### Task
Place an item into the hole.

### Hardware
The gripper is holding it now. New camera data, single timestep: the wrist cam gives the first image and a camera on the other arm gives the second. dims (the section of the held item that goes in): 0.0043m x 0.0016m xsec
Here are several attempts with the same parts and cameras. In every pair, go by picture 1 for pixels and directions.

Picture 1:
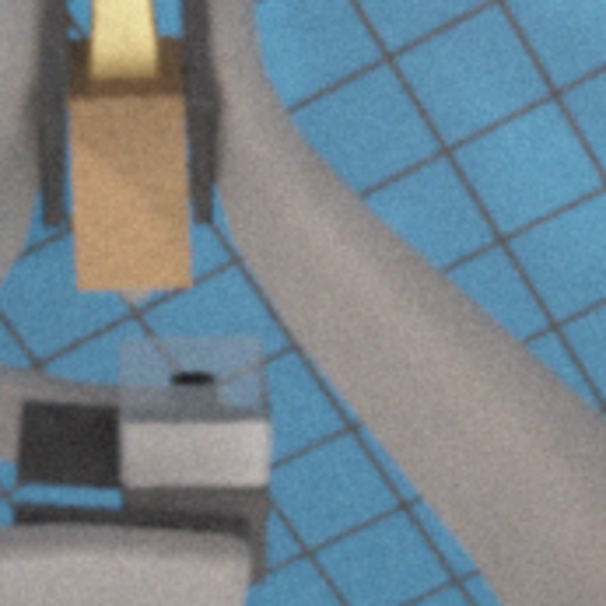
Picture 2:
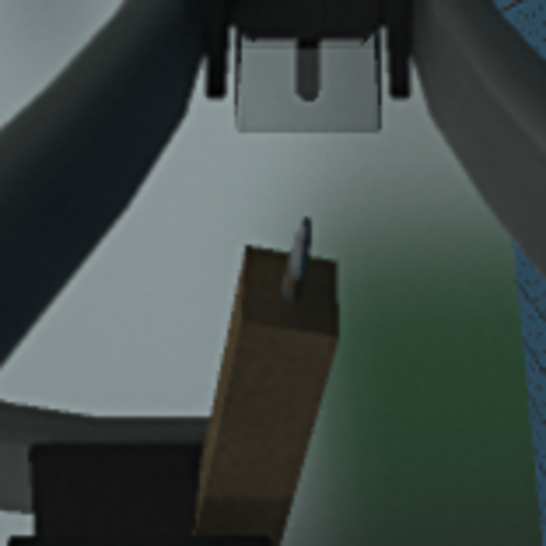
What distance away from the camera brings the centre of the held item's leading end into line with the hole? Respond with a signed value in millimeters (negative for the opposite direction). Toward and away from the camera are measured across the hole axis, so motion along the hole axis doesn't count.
0
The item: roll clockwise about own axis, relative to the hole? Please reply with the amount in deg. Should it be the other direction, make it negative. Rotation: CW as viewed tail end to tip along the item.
0
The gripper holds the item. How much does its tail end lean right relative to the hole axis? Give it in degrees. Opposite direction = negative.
-1
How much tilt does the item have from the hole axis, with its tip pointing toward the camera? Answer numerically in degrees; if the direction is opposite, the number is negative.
-12

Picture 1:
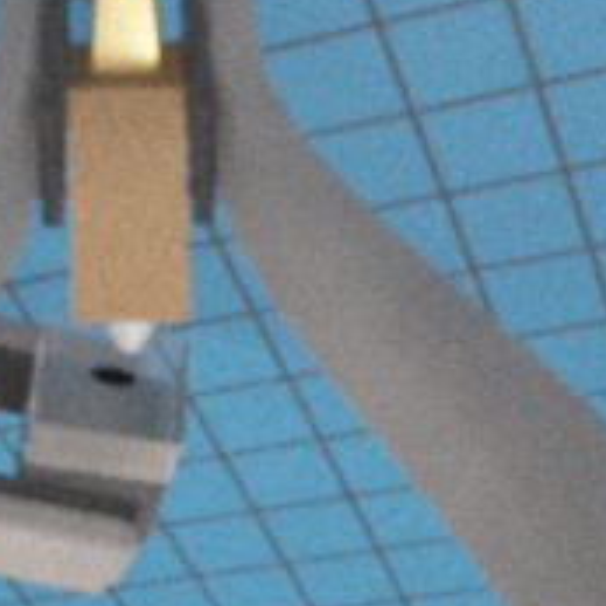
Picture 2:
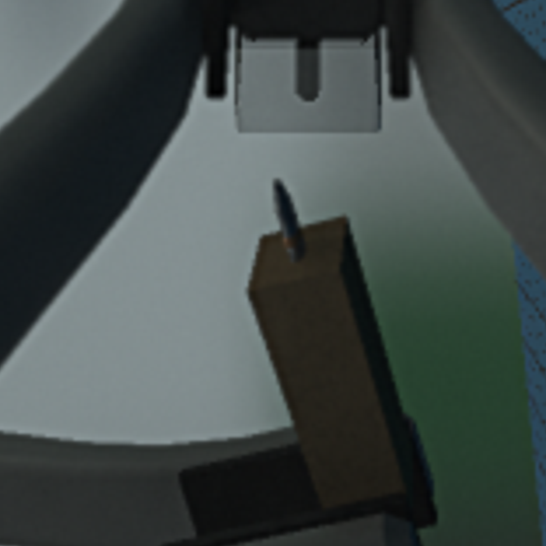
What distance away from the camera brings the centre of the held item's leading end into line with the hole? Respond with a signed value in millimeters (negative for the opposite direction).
3
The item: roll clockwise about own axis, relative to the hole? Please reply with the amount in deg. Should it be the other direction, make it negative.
-3
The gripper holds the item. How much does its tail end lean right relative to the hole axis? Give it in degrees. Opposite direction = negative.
-14
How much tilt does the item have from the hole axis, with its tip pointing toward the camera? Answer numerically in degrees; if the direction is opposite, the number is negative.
15

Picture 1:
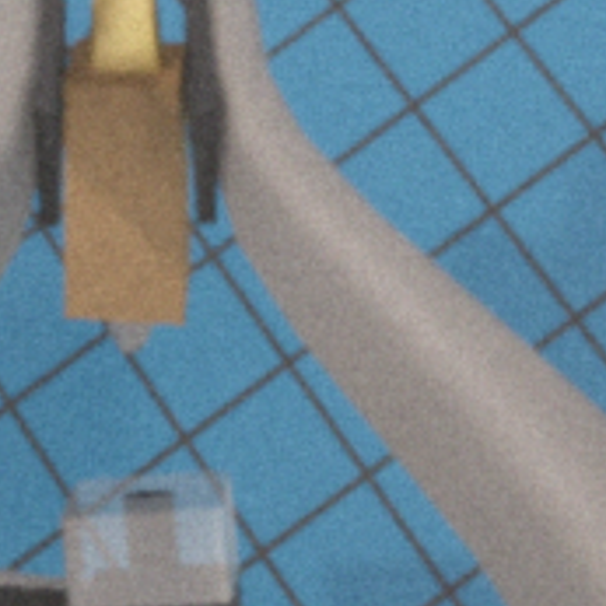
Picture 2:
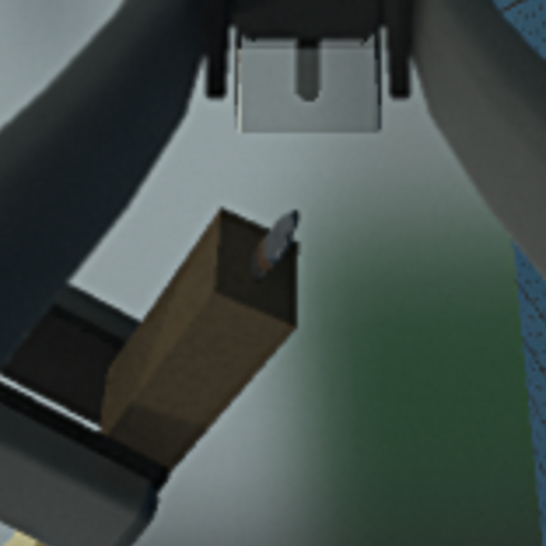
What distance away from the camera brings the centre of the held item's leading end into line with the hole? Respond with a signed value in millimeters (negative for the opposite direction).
1
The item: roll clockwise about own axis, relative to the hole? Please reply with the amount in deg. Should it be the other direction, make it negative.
2
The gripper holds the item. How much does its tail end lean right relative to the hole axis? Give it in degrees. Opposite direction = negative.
3
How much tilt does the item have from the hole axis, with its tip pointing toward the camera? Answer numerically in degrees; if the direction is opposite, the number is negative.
-31

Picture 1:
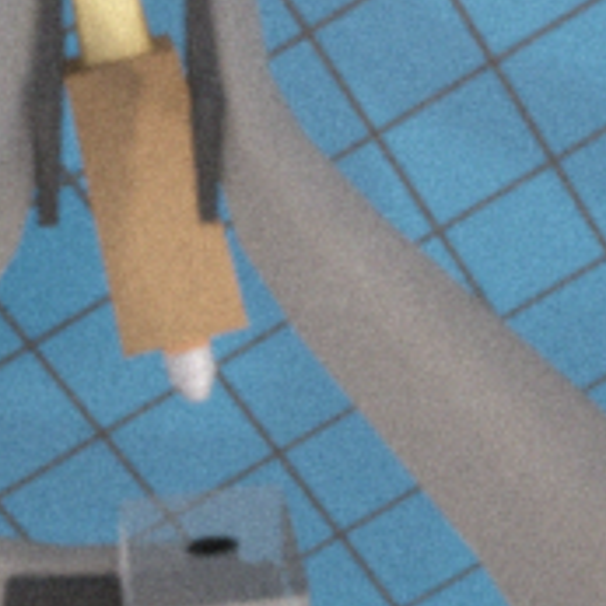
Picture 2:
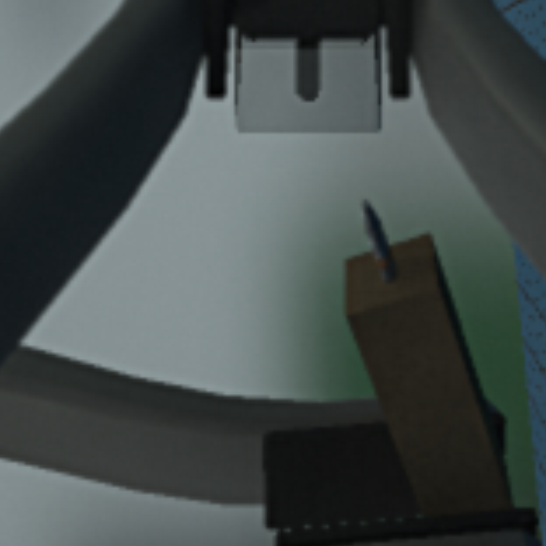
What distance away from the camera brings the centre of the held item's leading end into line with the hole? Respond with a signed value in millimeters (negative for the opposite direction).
-5
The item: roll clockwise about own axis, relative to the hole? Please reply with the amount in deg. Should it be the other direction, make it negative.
1
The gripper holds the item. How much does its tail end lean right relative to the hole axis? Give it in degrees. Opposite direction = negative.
-13
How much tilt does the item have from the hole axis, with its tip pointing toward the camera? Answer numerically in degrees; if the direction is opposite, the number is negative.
17

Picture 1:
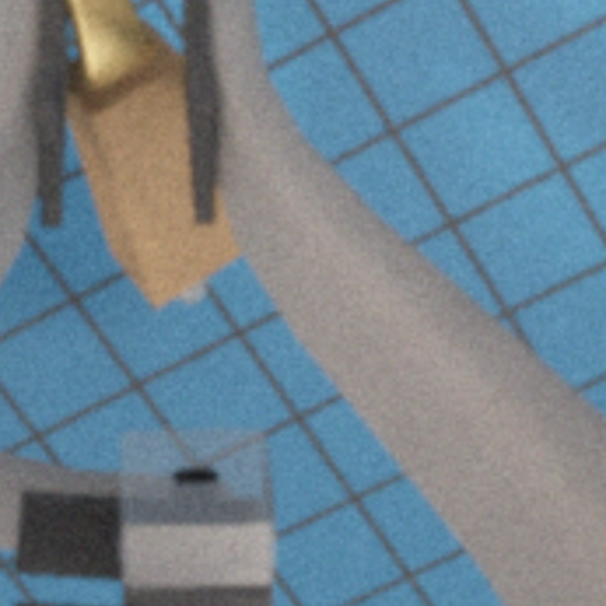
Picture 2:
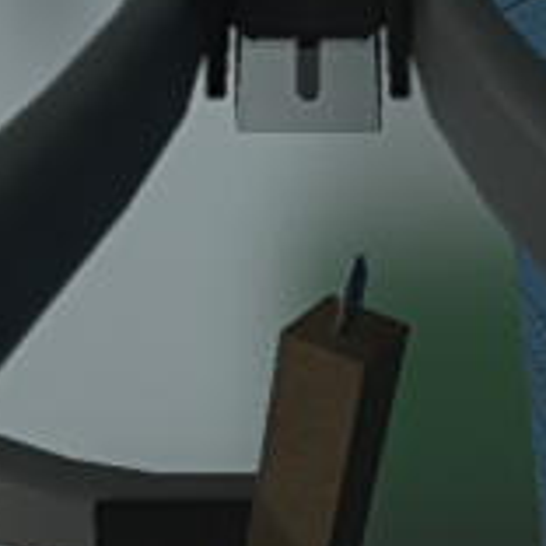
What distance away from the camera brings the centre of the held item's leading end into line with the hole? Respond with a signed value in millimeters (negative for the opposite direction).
-5
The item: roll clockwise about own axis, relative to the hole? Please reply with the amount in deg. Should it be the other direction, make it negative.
-28
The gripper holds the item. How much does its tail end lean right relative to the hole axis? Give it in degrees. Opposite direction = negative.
-13
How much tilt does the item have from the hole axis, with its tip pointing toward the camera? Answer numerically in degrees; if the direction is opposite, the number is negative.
-11
